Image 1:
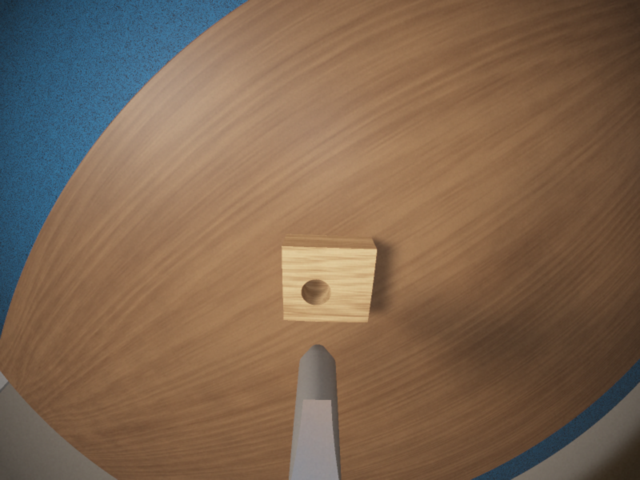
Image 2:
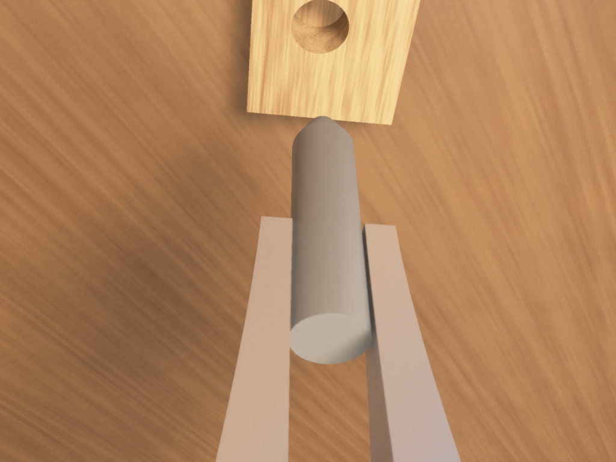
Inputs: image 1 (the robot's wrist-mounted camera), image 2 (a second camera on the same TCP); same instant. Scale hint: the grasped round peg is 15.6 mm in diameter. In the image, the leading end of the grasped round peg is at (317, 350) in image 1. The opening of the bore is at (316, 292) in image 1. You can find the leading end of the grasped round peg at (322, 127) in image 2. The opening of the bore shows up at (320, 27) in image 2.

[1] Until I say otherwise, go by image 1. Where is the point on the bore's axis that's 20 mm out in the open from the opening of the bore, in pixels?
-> (315, 310)

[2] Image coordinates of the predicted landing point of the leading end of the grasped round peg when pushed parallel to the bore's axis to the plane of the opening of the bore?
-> (319, 292)

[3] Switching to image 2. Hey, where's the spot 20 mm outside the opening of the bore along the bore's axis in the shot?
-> (321, 58)

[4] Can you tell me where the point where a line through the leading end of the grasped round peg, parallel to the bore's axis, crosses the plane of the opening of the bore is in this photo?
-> (319, 32)

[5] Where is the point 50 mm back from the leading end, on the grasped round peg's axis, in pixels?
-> (327, 266)

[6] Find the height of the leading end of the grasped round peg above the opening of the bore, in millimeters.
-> 52.3 mm

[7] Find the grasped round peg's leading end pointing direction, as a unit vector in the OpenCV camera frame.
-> [-0.01, -0.69, 0.72]

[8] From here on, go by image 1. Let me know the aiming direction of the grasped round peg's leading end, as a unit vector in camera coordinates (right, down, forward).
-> [0.01, -0.33, 0.94]
